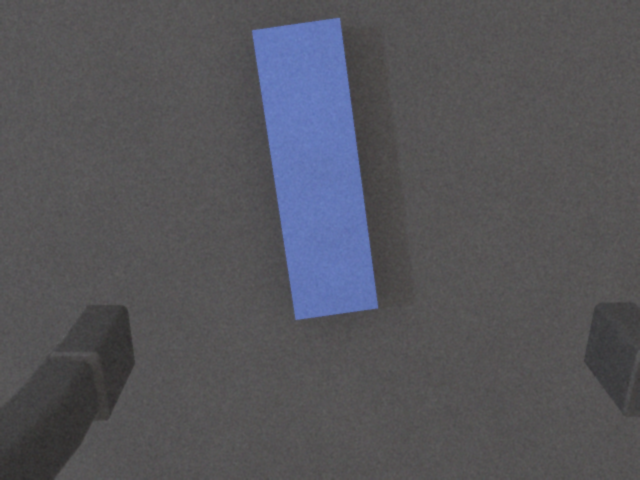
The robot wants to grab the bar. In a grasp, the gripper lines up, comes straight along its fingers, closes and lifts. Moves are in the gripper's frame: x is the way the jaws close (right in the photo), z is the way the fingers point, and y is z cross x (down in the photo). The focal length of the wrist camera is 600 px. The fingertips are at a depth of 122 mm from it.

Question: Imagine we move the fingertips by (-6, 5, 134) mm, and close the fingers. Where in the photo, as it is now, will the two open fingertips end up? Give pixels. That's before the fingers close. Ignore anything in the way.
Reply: (208, 175) and (433, 174)

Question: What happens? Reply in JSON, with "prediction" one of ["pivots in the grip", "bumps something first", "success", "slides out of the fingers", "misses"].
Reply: {"prediction": "misses"}
